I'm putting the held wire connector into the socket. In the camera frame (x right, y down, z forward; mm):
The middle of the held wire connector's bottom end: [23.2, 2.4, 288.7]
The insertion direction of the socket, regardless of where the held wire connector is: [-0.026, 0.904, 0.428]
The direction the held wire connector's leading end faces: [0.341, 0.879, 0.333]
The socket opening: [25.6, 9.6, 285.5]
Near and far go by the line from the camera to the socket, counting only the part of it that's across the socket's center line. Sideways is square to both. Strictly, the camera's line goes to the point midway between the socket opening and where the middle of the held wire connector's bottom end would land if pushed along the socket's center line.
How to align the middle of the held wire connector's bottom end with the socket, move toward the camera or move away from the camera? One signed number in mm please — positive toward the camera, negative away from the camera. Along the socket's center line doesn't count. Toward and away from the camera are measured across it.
5.7
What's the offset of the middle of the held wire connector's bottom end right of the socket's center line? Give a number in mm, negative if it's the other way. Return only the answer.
-3.1
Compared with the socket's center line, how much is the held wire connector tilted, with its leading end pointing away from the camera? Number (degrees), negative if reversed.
-2
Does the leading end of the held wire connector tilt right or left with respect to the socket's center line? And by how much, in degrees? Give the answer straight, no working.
right, 22 degrees
